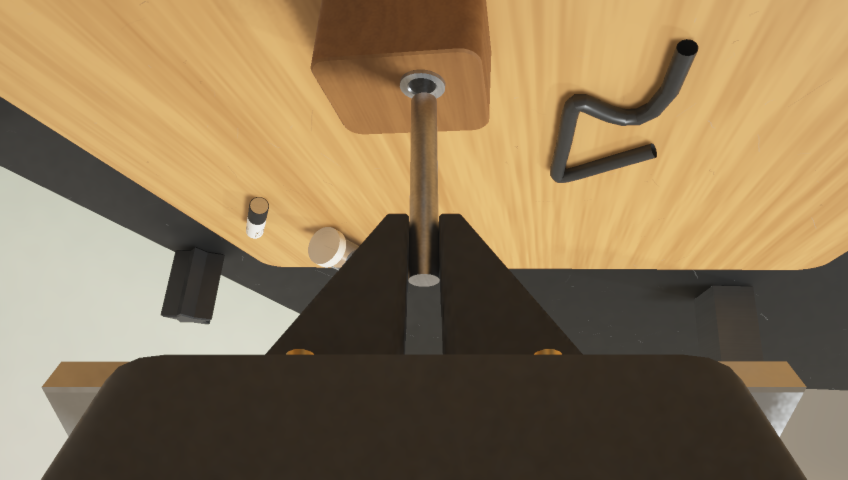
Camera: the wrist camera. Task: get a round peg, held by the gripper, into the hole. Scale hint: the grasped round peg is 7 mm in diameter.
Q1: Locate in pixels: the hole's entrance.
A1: (422,87)
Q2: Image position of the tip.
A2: (423,101)
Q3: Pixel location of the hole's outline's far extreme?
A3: (421,95)
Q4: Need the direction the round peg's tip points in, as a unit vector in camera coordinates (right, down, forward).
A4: [0.00, -0.88, 0.47]
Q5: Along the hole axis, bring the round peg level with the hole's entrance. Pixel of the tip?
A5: (424,89)
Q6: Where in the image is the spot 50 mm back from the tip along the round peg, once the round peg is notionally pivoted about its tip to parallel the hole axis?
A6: (410,278)
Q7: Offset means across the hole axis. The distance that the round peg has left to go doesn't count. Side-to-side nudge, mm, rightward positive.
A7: -0.7 mm
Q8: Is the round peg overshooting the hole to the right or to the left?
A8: right
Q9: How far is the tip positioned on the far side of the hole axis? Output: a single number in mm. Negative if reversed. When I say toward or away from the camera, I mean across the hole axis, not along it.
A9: 0.8
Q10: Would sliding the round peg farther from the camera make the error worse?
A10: Yes
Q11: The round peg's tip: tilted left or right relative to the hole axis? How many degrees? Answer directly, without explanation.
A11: Left, 3°
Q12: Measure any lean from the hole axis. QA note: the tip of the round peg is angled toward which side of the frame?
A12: Left
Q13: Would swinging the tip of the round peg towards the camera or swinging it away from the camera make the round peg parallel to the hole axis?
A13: Towards
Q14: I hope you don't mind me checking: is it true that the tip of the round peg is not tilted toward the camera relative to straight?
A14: Yes
